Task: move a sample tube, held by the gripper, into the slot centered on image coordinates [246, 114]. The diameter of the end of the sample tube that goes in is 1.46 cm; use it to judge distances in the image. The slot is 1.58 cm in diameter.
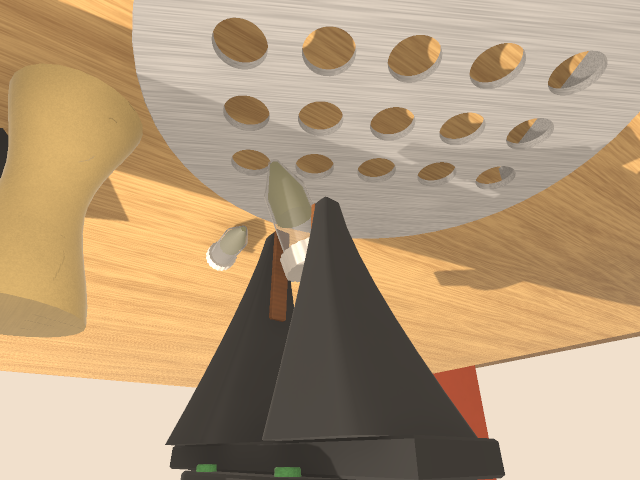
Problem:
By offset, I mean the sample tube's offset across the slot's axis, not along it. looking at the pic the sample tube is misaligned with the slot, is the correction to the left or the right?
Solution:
to the left
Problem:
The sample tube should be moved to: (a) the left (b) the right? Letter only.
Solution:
a
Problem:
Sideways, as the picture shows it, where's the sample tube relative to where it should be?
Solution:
Too far right
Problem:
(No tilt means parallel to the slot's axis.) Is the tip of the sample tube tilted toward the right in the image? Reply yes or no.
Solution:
no
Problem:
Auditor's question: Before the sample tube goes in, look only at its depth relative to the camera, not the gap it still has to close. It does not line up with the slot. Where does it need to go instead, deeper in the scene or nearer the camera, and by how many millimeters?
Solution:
Nearer the camera, 9.1 mm
